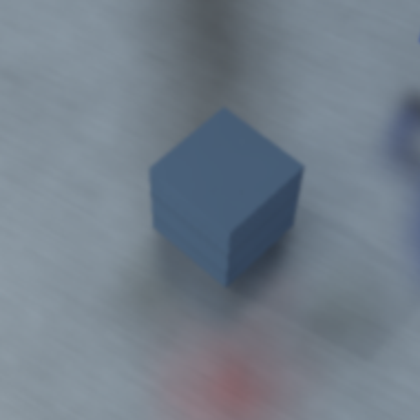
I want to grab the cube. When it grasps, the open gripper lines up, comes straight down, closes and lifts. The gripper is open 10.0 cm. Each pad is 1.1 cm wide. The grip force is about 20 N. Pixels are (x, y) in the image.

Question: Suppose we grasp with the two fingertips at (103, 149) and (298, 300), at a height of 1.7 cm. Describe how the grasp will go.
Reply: It's held firmly, and lifts cleanly.
